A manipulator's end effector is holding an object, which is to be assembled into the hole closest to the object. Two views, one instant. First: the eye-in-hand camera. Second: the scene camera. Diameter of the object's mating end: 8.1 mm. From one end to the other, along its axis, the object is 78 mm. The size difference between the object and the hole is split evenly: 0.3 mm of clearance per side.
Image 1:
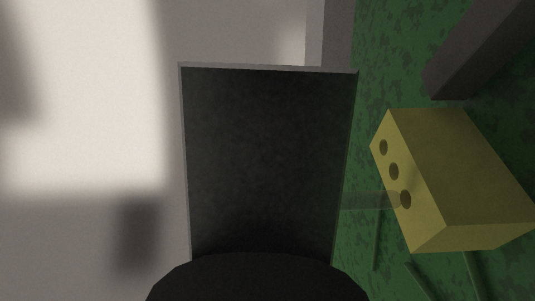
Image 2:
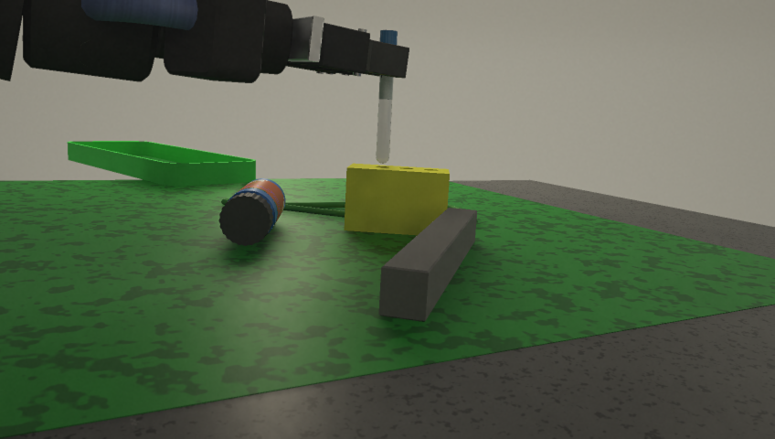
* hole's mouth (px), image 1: [405, 199]
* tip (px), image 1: [400, 199]
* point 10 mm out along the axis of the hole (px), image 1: [383, 199]
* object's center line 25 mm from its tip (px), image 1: [345, 201]
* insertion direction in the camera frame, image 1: [1.00, -0.02, 0.06]
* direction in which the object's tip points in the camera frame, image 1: [1.00, -0.02, 0.07]
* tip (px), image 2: [382, 163]
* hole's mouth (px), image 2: [382, 166]
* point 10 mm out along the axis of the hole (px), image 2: [383, 150]
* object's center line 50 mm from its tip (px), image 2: [386, 79]
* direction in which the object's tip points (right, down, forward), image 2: [-0.05, 0.98, 0.18]
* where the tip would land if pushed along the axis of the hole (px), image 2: [382, 167]
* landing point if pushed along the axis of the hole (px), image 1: [405, 198]
